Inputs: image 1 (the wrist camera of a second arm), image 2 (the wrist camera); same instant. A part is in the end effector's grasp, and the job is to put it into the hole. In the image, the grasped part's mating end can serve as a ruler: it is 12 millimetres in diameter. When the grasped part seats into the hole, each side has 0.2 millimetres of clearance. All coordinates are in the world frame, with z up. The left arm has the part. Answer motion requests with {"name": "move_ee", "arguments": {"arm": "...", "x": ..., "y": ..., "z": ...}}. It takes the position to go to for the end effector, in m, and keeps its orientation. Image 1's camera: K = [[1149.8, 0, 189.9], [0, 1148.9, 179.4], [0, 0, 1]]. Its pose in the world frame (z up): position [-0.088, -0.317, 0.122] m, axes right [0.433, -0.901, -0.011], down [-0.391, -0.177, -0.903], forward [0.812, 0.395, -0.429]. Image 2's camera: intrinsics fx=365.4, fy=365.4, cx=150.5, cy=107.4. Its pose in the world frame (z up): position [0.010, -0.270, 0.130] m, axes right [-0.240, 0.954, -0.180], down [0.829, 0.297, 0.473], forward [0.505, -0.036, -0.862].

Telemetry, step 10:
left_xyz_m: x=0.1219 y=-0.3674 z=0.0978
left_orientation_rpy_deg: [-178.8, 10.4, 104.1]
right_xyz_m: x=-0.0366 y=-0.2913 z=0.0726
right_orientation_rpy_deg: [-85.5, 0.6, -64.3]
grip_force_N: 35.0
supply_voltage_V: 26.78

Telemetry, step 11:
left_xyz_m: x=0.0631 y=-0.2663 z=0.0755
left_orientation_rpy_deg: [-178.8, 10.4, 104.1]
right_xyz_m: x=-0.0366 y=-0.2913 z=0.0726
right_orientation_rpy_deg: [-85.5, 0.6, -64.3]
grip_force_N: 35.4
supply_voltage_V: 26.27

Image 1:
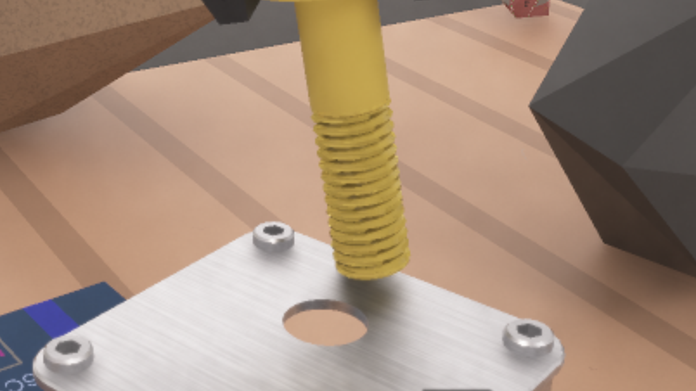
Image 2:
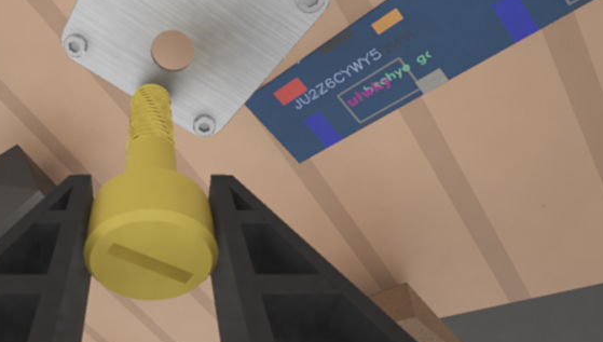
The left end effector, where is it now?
x=0.0631 y=-0.2663 z=0.0755
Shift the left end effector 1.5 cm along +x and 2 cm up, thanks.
{"name": "move_ee", "arguments": {"arm": "left", "x": 0.0781, "y": -0.2663, "z": 0.0955}}
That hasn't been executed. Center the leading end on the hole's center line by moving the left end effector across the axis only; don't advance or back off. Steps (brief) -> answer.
Now at x=0.0631 y=-0.2663 z=0.0755
Move by x=-0.0162 y=0.0019 z=0.0000
x: 0.0631 - 0.0162 = 0.0469
y: -0.2663 + 0.0019 = -0.2644
z: 0.0755 + 0.0000 = 0.0755
Answer: {"name": "move_ee", "arguments": {"arm": "left", "x": 0.0469, "y": -0.2644, "z": 0.0755}}
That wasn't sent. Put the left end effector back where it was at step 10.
{"name": "move_ee", "arguments": {"arm": "left", "x": 0.1219, "y": -0.3674, "z": 0.0978}}
